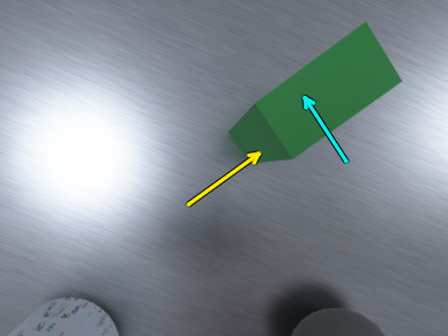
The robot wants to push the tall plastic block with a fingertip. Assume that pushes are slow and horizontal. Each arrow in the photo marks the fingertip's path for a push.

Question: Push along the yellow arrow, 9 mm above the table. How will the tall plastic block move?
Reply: It slides, and turns counterclockwise by about 30° (seen from above).

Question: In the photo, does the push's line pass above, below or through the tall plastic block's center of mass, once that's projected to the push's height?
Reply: Below it

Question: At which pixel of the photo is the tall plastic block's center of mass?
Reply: (290, 114)

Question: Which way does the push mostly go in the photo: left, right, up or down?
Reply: right

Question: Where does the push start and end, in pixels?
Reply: From (188, 204) to (258, 153)
